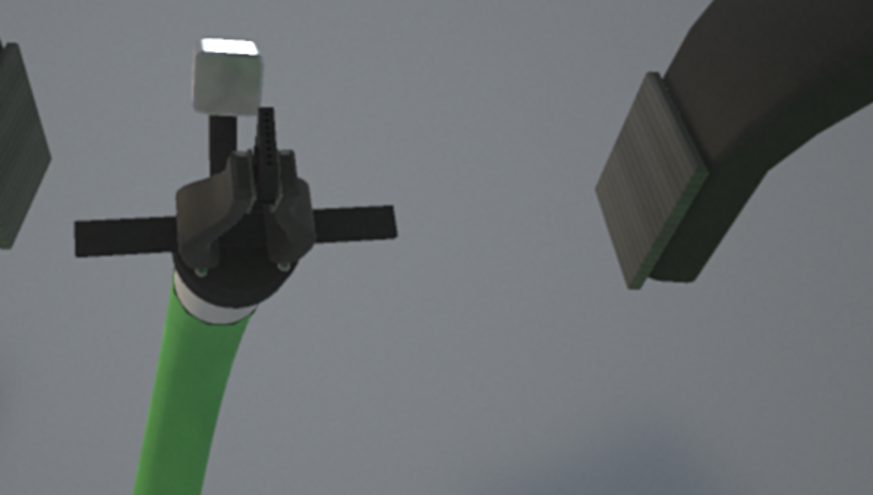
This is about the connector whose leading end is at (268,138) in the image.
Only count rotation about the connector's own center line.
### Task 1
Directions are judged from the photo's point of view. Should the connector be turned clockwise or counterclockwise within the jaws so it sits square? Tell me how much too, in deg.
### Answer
Counterclockwise, 4°
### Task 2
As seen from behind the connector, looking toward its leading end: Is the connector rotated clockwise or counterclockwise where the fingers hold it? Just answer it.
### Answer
Counterclockwise
